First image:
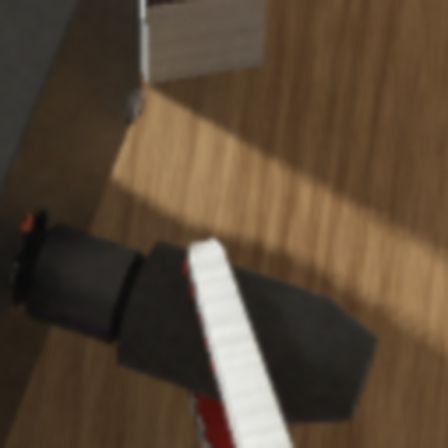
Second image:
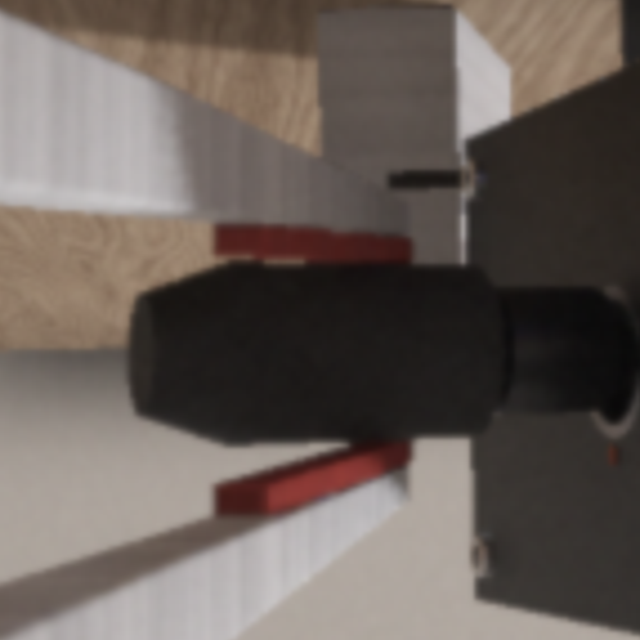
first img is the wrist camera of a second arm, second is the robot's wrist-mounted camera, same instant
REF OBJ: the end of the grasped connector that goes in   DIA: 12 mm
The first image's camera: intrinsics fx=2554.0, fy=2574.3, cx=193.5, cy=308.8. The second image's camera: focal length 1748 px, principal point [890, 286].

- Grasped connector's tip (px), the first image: [31, 265]
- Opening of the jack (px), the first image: [29, 258]
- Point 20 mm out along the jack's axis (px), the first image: [186, 306]
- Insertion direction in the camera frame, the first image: [-0.95, -0.29, 0.13]
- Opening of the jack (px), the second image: [612, 361]
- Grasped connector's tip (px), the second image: [610, 349]
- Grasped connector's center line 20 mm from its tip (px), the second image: [407, 351]
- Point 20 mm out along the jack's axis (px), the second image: [407, 367]
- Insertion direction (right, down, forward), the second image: [0.84, 0.00, 0.54]
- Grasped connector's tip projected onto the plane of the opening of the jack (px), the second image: [613, 349]
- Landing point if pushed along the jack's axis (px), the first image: [28, 264]
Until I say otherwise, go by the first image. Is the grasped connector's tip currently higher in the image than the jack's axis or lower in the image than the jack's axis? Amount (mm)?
Lower, 0.8 mm
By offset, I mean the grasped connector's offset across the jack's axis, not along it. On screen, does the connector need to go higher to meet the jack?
Yes
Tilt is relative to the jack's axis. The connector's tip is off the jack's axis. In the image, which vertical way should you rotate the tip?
Down
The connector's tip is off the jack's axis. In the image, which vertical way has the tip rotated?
Up
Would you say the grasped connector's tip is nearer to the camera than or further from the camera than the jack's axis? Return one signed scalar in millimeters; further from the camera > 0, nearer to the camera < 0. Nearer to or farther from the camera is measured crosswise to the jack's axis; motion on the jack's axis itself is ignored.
+1.0
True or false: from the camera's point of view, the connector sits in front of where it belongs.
False
